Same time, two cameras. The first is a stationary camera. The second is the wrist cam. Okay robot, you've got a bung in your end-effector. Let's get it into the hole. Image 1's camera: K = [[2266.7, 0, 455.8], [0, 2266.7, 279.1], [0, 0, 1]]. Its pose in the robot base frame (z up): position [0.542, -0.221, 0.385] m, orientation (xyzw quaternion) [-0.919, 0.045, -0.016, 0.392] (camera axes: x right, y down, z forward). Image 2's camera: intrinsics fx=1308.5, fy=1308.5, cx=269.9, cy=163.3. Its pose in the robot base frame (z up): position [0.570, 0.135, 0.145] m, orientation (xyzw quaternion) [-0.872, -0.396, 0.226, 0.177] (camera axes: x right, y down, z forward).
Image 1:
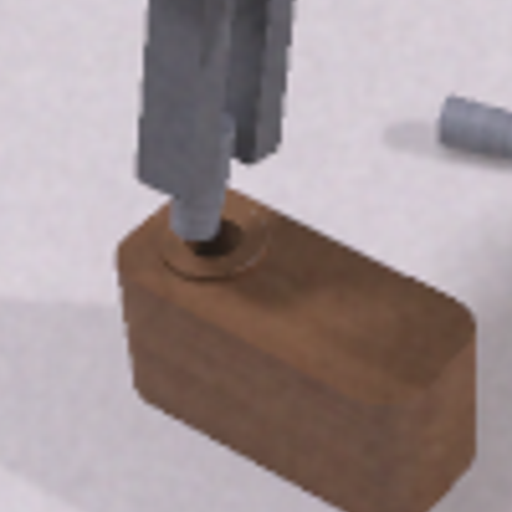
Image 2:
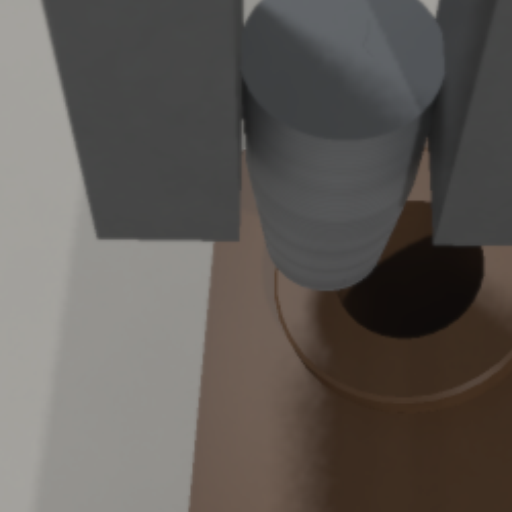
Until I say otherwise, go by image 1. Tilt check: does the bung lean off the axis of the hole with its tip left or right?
Left
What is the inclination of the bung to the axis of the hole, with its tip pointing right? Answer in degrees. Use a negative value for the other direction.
-10
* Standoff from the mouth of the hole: 7.0 mm
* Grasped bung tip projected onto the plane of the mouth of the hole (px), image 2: (341, 272)
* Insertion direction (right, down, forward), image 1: [0.01, 0.72, 0.69]
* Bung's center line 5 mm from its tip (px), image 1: (196, 209)
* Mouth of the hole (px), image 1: (214, 237)
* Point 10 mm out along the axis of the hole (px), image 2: (387, 215)
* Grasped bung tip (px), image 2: (324, 236)
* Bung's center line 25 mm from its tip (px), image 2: (341, 66)
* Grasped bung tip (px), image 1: (194, 229)
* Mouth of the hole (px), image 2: (408, 267)
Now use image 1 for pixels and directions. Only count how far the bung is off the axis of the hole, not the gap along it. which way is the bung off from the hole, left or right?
left
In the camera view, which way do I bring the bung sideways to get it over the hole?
To the right
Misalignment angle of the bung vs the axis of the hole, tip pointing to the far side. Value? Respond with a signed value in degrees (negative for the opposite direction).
-12
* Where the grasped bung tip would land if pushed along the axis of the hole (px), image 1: (197, 252)
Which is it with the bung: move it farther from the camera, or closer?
Move it farther from the camera, 4.2 mm.
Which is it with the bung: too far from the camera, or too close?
Too close to the camera, 4.2 mm.
